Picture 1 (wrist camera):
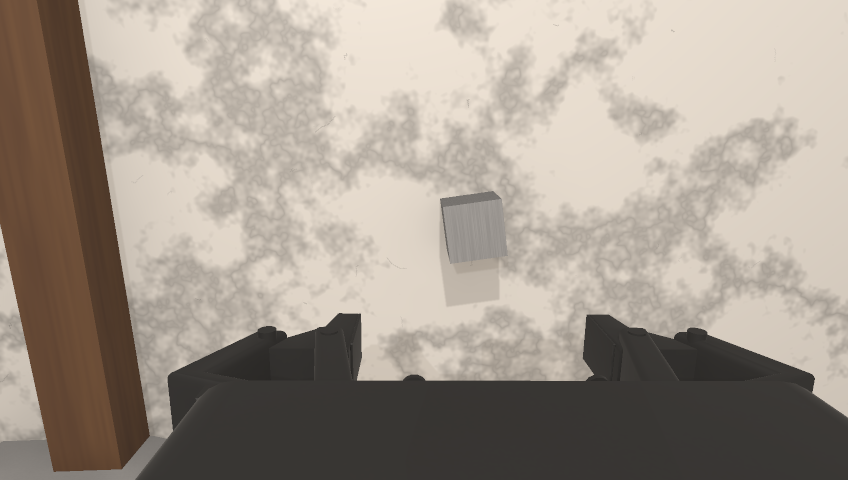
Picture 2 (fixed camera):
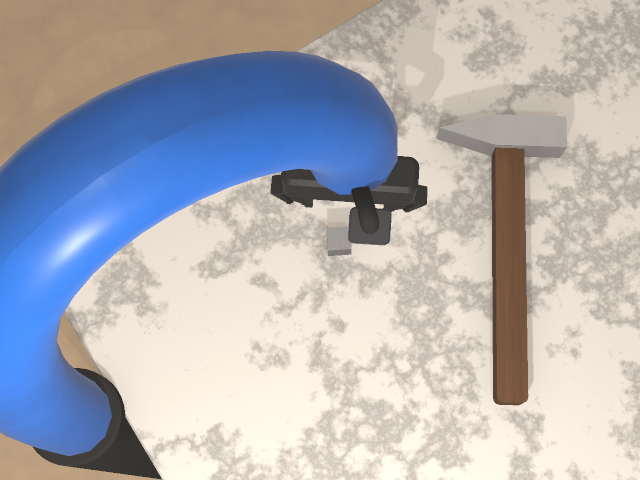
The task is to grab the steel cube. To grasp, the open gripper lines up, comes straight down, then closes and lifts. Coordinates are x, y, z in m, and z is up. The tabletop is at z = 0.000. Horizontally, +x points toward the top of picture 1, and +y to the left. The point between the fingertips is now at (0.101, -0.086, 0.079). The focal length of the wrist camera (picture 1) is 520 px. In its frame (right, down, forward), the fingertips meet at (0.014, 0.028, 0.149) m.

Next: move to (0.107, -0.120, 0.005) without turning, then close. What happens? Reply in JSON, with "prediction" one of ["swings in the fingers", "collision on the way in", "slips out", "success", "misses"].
{"prediction": "collision on the way in"}

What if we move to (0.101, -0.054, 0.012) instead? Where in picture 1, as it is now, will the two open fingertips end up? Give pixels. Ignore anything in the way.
(299, 270) and (455, 271)

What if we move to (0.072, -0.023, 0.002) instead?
(237, 328) and (383, 328)
